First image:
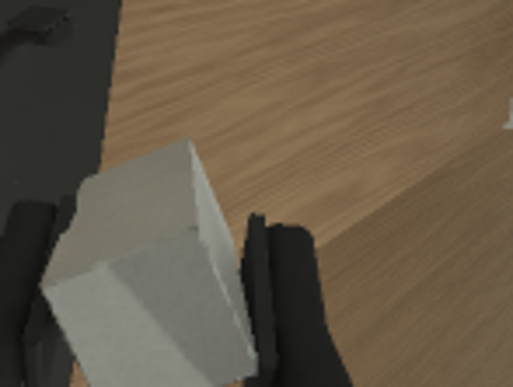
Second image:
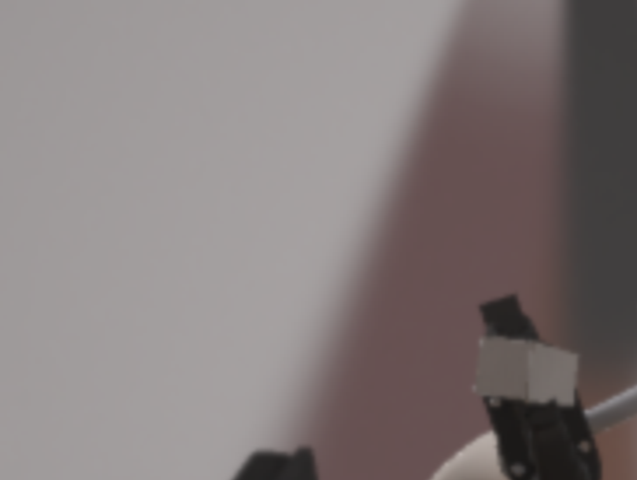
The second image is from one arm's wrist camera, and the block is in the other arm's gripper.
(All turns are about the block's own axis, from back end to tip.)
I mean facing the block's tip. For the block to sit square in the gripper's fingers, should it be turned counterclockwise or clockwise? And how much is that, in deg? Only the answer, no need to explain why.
28° counterclockwise

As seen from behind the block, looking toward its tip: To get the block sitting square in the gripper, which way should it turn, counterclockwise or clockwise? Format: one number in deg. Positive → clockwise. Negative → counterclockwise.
28

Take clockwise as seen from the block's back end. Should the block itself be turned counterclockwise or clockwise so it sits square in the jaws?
clockwise
